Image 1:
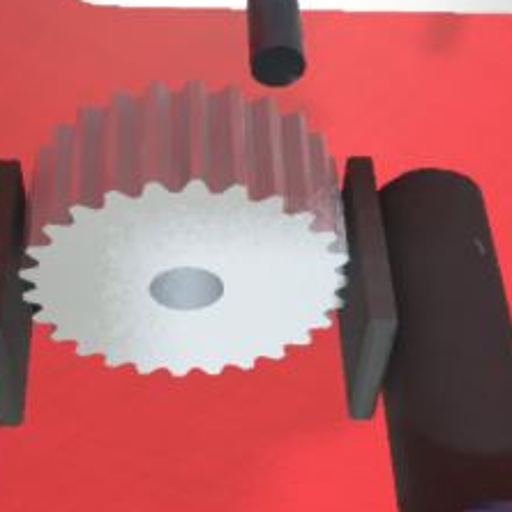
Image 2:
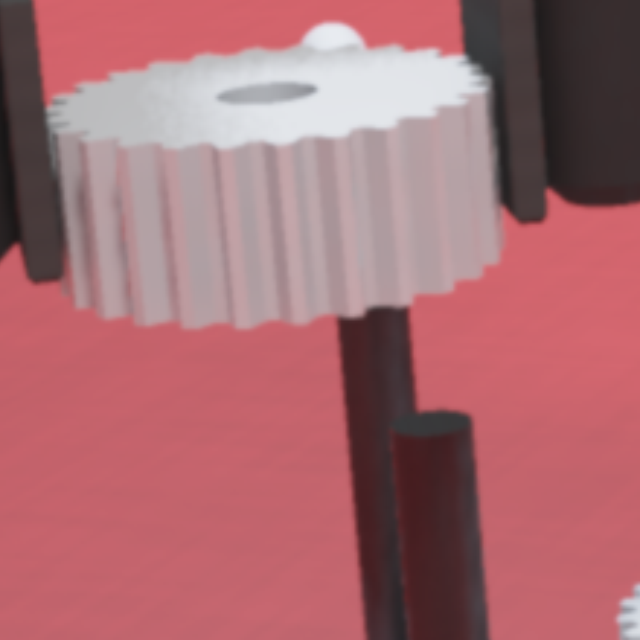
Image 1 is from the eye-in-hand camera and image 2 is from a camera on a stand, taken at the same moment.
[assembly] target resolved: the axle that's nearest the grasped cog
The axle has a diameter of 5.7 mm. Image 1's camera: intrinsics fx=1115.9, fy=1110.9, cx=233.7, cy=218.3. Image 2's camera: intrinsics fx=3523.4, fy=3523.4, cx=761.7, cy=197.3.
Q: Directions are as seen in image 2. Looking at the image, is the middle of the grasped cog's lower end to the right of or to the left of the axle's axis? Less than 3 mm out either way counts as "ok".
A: Left
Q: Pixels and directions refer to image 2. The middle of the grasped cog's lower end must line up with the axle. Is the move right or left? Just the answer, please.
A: Right
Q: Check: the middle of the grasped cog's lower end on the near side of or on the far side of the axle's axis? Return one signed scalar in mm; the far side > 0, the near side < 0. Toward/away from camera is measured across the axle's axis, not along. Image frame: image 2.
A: -5
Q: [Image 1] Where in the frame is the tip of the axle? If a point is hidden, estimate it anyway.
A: (278, 67)
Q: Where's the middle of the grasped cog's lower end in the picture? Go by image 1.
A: (185, 191)
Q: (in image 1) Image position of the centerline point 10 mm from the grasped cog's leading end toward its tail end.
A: (186, 276)
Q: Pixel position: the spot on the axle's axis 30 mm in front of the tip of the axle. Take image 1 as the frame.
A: (300, 314)
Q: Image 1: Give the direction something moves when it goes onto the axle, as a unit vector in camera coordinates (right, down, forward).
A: [-0.04, -0.77, 0.63]
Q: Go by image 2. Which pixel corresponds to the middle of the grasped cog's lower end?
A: (283, 263)
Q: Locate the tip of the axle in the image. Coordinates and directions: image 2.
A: (431, 422)
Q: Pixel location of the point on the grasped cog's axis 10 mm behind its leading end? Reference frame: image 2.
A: (269, 115)
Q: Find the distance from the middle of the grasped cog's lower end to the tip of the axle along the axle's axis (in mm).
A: 13 mm
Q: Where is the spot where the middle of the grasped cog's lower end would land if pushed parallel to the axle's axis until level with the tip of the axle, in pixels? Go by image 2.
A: (301, 456)
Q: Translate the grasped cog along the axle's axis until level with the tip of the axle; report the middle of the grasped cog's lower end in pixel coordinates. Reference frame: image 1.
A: (184, 92)
